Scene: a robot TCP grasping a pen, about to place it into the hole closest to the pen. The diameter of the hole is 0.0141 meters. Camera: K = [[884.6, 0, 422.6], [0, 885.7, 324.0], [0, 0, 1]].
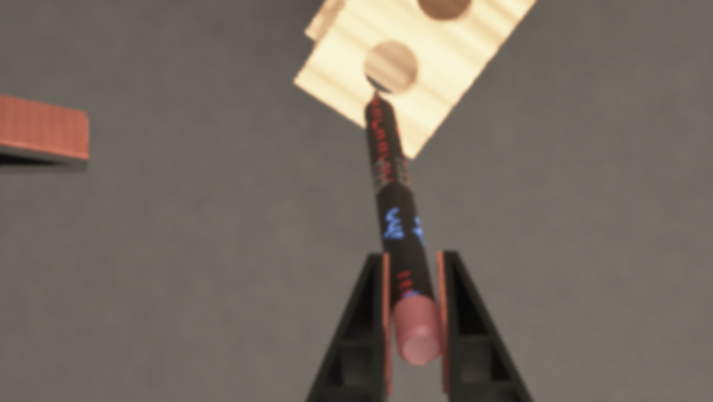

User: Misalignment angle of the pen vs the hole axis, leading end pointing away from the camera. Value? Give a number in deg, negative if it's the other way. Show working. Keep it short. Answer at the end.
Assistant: If it were straight, the pen would be seen about 22° from end-on
It's seen about 23° from end-on
Its back end leans 23 - 22 = 1° farther from the camera, so its leading end points closer to the camera
Answer: -1
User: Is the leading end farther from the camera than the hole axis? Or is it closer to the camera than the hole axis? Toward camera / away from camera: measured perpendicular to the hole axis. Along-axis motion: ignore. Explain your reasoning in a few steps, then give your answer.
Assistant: Leading end at (375, 91), hole at (390, 69)
Gap along the axis ≈ 2.2 mm
Pushed straight in, it lands at (375, 88)
Its miss has a component of 19.0 px farther from the camera
Scale that way ≈ 3.78 px/mm
Offset = 19.0 / 3.78 = 5.0 mm
Answer: farther
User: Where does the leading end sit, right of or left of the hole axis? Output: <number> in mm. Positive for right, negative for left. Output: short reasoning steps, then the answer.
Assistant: Leading end at (375, 91), hole at (390, 69)
Gap along the axis ≈ 2.2 mm
Pushed straight in, it lands at (375, 88)
Its miss has a component of 14.1 px left
Scale that way ≈ 3.92 px/mm
Offset = 14.1 / 3.92 = 3.6 mm
Answer: -3.6
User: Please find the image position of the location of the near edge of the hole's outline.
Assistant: (391, 42)
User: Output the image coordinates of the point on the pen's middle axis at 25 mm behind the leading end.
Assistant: (383, 134)
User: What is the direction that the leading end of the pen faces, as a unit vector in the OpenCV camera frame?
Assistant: [-0.11, -0.60, 0.79]
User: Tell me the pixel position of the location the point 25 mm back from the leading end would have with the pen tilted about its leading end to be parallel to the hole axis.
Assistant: (373, 133)
